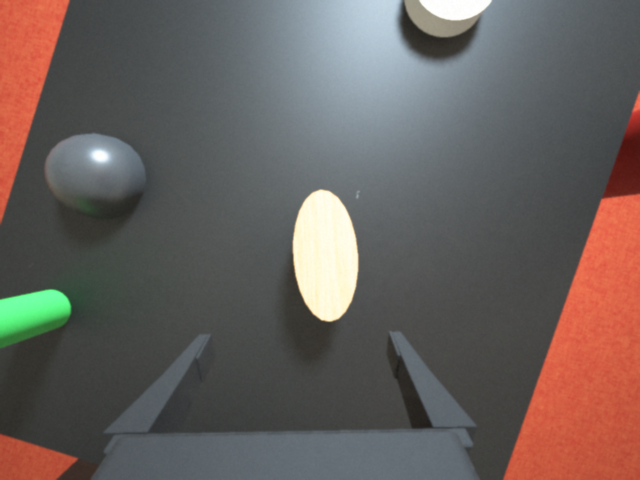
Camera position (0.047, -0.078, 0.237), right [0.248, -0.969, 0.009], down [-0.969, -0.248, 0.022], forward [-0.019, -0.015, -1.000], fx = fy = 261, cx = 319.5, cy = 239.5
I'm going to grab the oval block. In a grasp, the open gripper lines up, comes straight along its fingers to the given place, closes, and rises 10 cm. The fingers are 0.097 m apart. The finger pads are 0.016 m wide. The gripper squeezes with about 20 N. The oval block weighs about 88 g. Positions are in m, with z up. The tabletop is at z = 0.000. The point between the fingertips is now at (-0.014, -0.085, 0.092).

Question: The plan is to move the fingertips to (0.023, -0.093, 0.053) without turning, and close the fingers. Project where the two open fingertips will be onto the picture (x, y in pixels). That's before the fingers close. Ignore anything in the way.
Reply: (260, 274) and (397, 272)

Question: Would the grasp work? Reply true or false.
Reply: false

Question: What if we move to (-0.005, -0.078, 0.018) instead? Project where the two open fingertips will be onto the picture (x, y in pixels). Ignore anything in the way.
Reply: (243, 295) and (358, 293)

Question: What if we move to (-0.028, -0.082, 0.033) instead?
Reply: (235, 329) and (359, 327)

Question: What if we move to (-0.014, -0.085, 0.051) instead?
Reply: (236, 320) and (372, 318)

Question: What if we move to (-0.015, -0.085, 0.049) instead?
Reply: (237, 321) and (371, 319)

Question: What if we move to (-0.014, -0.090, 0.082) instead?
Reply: (229, 340) and (392, 337)

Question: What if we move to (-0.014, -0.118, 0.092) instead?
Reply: (271, 359) and (444, 356)

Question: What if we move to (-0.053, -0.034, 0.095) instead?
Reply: (104, 392) and (282, 389)

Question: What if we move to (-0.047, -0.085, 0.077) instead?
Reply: (210, 385) and (367, 383)
